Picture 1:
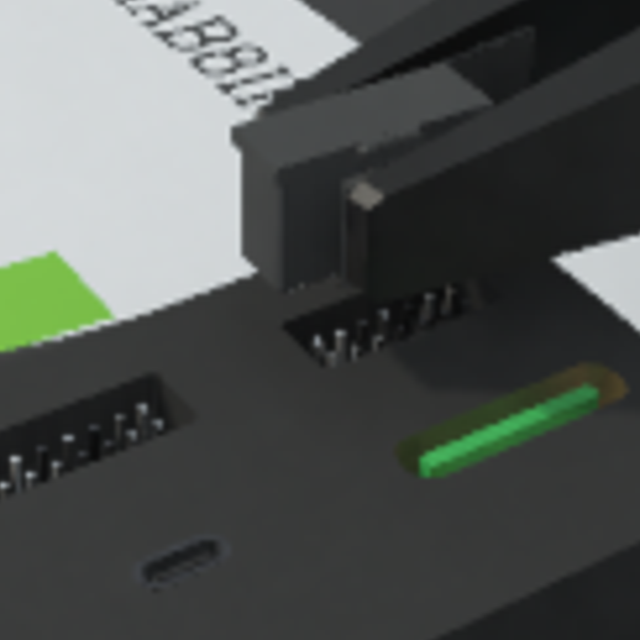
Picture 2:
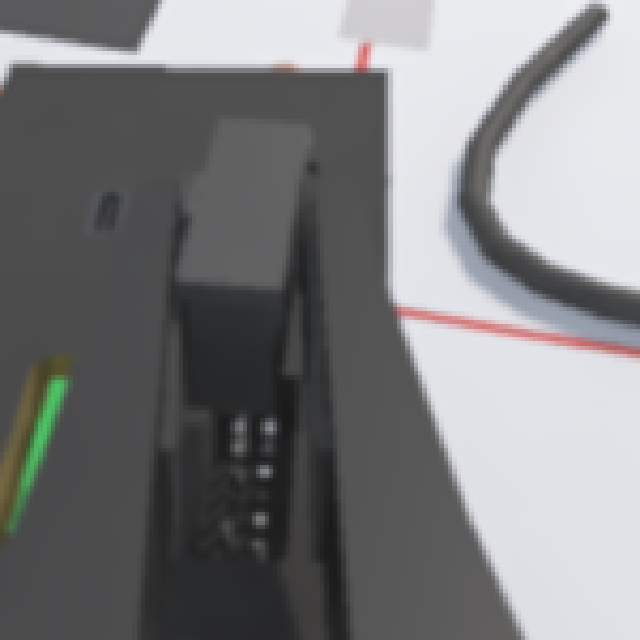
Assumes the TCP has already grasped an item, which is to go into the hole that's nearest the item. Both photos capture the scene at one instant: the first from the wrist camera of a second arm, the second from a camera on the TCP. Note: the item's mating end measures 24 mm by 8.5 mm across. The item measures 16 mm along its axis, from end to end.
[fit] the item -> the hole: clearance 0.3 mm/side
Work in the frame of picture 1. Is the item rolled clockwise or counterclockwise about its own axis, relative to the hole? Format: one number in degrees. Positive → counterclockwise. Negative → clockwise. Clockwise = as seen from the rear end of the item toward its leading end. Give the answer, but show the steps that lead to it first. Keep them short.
Across its leading end, its midline runs from (258, 275) to (452, 211)
Matched to the hole, that would run from (261, 277) to (449, 208)
So it's rolled about 3° clockwise
=> -3
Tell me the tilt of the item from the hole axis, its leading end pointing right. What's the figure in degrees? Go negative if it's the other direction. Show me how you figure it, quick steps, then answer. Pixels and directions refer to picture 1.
Leading end at (357, 242)
10 mm back along its center line: (361, 161)
If it were straight, that would be at (362, 163)
The difference has a component of 2.0 px left
At about 9.83 px/mm, that's 2.0 / 9.83 = 0.2 mm
Its rear end leans asin(0.2 / 10) = 1° that way, so its leading end points right
=> 1
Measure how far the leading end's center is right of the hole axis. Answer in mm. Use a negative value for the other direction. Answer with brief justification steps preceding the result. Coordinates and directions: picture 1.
Leading end at (357, 242), hole at (393, 310)
Gap along the axis ≈ 11.8 mm
Pushed straight in, it lands at (351, 330)
Its miss has a component of 41.1 px left
Scale that way ≈ 9.21 px/mm
Offset = 41.1 / 9.21 = 4.5 mm
=> -4.5
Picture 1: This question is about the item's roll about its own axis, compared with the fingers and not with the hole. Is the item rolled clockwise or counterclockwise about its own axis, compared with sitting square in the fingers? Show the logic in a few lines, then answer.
Across its leading end, its midline runs from (258, 275) to (452, 211)
Square in the fingers, that would run from (266, 282) to (443, 204)
So it's rolled about 7° clockwise
=> clockwise
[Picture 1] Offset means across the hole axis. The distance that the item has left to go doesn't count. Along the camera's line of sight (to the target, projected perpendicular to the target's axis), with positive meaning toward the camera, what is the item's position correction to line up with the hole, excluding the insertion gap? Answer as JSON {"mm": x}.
{"mm": -4.0}
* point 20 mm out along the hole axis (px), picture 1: (406, 159)
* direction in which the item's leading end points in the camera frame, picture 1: [-0.01, 0.80, 0.60]
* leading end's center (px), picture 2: (246, 327)
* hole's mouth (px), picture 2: (249, 460)
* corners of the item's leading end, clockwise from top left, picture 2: (221, 247), (302, 254), (276, 419), (182, 410)
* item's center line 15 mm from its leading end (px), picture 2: (247, 202)
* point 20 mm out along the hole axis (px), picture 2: (242, 301)
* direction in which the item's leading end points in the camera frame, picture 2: [0.00, 0.85, 0.52]
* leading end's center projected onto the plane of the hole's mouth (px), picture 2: (250, 416)
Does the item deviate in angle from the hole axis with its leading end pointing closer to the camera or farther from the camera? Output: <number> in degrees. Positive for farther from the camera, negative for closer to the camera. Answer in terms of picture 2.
0
